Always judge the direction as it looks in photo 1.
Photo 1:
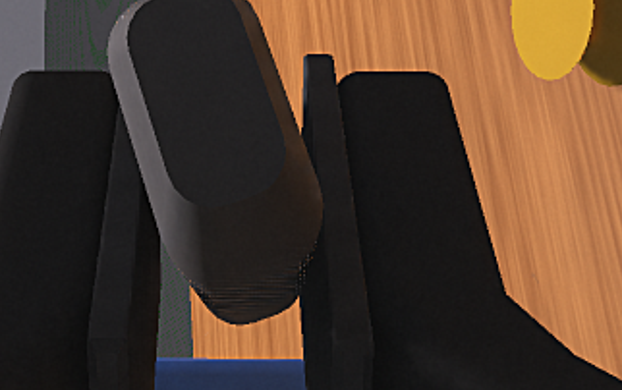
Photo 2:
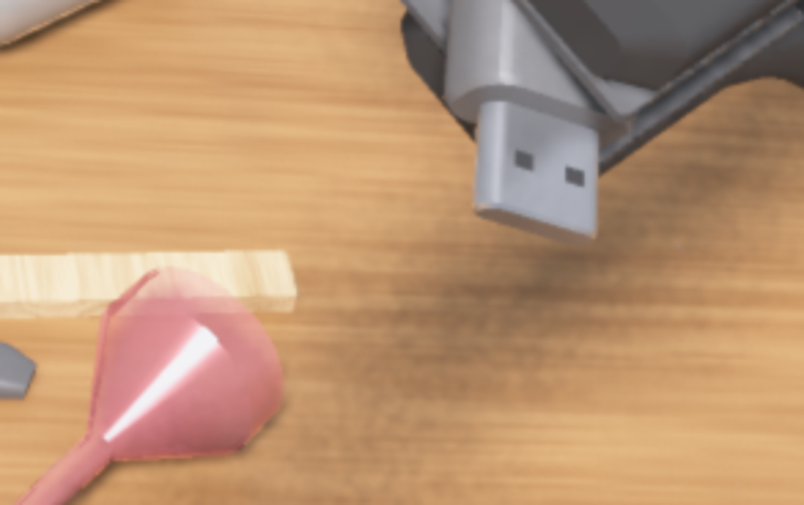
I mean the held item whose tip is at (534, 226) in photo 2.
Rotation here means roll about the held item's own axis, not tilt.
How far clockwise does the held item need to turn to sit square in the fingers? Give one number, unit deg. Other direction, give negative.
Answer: +18.7
